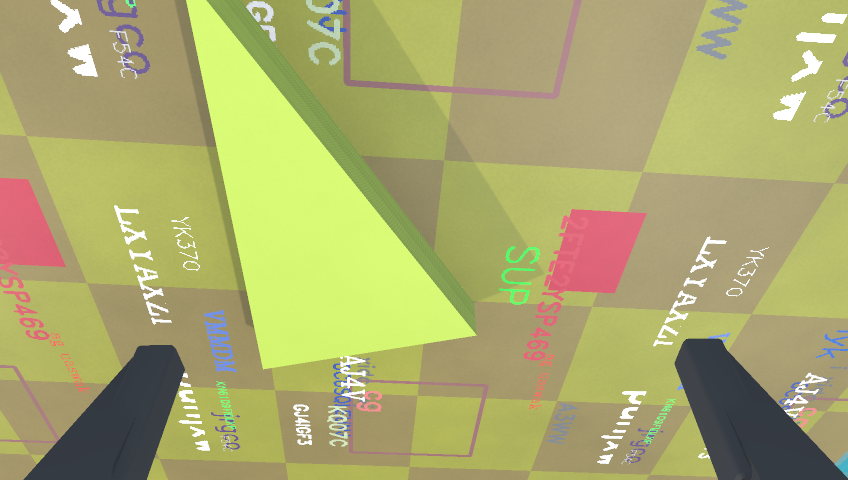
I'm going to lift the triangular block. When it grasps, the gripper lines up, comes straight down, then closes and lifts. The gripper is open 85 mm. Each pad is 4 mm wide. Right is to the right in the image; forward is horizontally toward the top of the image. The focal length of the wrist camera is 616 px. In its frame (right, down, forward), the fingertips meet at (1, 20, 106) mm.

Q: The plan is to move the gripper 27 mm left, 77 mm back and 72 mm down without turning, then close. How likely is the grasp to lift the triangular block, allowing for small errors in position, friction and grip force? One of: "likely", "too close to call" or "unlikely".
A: too close to call

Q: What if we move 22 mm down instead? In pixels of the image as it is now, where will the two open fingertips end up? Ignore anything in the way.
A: (211, 268) and (641, 263)

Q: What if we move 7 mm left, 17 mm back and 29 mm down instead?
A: (207, 301) and (585, 296)

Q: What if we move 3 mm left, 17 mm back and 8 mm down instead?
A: (198, 377) and (624, 372)
